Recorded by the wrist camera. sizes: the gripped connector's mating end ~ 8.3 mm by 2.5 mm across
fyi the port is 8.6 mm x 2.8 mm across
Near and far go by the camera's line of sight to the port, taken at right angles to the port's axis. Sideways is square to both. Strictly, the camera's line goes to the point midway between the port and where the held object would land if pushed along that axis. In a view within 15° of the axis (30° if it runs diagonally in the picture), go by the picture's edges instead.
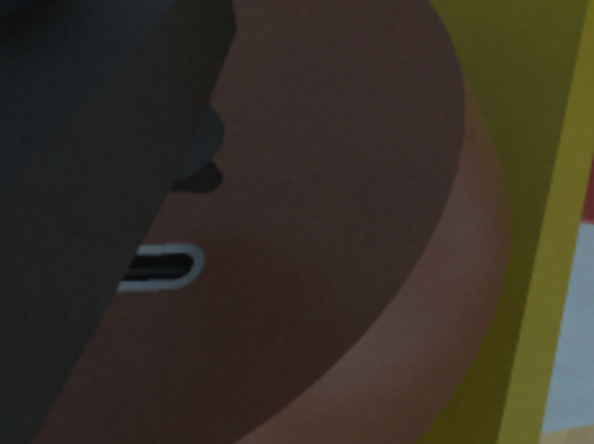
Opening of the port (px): (145, 267)
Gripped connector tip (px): (178, 181)
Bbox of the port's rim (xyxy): [97, 253, 194, 282]
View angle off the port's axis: 37°
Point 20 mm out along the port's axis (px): (54, 158)
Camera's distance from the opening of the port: 16.6 cm
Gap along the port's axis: 6 mm
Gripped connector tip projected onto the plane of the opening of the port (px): (201, 213)

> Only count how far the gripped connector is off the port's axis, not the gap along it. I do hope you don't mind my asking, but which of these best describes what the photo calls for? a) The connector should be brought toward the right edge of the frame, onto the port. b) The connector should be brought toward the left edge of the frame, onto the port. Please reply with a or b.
b

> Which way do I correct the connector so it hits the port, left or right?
left

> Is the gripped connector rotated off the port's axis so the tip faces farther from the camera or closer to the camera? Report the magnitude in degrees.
Farther, 1°

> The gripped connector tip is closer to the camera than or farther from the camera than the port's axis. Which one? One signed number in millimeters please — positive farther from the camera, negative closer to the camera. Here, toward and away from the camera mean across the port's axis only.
2

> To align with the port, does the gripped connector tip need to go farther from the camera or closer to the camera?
Closer

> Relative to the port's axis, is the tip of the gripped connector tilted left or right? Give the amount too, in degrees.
Right, 1°
